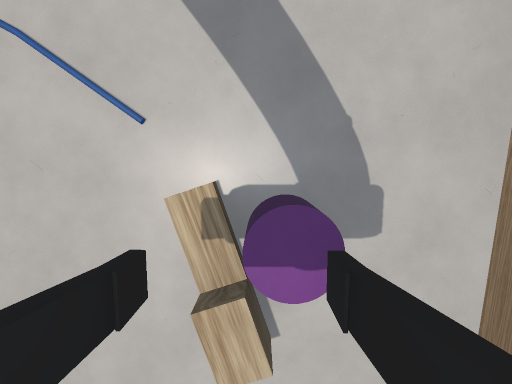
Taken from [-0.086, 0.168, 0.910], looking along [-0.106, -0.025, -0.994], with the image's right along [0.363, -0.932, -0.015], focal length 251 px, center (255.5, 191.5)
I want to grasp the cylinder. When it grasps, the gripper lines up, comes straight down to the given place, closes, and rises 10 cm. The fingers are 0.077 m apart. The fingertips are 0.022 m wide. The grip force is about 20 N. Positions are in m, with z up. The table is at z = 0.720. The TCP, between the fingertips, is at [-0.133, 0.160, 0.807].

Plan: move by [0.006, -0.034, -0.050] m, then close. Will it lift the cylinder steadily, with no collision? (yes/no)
yes

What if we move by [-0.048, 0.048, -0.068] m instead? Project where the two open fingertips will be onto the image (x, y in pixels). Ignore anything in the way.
[104, 268] and [212, 269]
